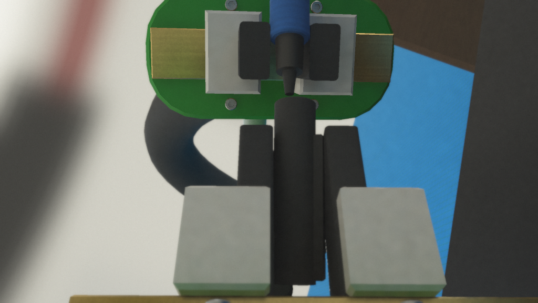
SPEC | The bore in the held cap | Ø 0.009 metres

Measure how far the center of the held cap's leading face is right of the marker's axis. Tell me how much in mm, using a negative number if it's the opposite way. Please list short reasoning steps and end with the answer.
Leading end at [295, 103], marker at [289, 94]
Gap along the axis ≈ 2.7 mm
Pushed straight on, it lands at [295, 94]
Its miss has a component of 5.8 px right
Scale that way ≈ 3.55 px/mm
Offset = 5.8 / 3.55 = 1.6 mm
Final answer: +1.6
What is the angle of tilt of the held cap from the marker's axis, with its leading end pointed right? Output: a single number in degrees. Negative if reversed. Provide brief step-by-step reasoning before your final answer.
Leading end at [295, 103]
30 mm back along its center line: [294, 210]
If it were straight, that would be at [295, 210]
The difference has a component of 1.1 px left
At about 3.78 px/mm, that's 1.1 / 3.78 = 0.3 mm
Its rear end leans asin(0.3 / 30) = 1° that way, so its leading end points right
Final answer: +1
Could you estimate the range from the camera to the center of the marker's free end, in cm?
12.4 cm
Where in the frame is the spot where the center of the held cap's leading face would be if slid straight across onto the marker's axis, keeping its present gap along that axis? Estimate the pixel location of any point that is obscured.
[289, 103]
